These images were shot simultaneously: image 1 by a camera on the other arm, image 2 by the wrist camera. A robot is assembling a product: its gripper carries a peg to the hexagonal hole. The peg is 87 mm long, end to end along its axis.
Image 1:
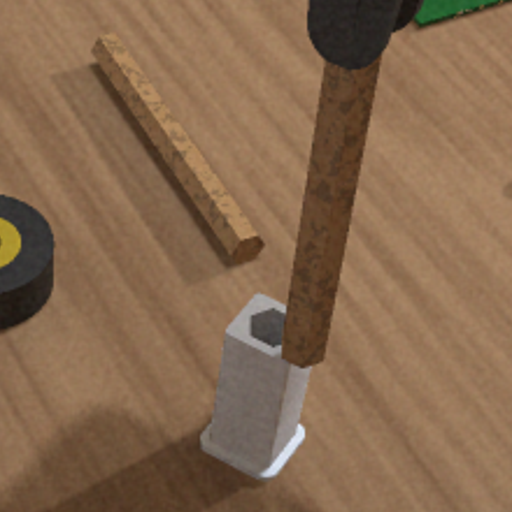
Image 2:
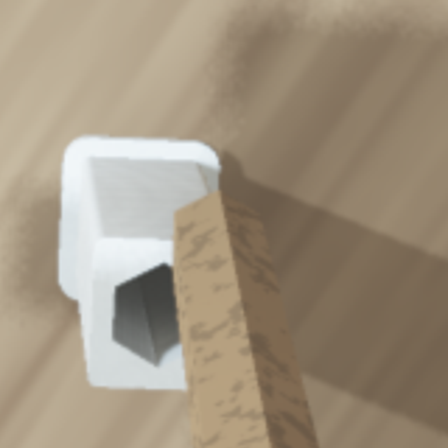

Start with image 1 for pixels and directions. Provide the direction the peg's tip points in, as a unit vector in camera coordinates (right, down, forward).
[0.01, 0.63, 0.78]

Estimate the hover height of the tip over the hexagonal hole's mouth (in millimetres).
2.4 mm

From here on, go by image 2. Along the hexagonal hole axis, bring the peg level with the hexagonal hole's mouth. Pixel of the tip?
(213, 229)

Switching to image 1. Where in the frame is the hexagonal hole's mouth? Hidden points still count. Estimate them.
(273, 327)

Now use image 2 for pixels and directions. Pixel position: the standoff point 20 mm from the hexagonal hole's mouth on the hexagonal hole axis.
(177, 381)

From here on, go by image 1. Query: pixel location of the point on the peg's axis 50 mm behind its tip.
(337, 145)

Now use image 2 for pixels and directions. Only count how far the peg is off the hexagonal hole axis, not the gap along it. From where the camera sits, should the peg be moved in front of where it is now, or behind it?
behind

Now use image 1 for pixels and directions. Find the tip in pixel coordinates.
(302, 351)

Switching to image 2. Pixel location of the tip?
(215, 236)

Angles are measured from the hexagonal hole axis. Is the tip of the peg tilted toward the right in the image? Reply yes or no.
yes

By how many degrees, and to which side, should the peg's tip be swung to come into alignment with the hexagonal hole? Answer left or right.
3 degrees, left

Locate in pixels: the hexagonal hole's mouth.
(161, 315)

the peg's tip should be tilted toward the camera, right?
no

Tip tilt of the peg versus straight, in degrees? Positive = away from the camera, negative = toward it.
-2°

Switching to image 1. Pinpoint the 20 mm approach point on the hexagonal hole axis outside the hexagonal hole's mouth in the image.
(286, 256)

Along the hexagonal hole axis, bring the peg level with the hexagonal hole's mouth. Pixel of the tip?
(300, 360)

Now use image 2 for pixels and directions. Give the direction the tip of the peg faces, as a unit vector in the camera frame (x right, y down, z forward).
[0.03, -0.24, 0.97]

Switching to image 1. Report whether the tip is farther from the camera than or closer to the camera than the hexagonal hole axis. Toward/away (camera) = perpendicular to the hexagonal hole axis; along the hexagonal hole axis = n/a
closer

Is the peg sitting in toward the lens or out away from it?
in
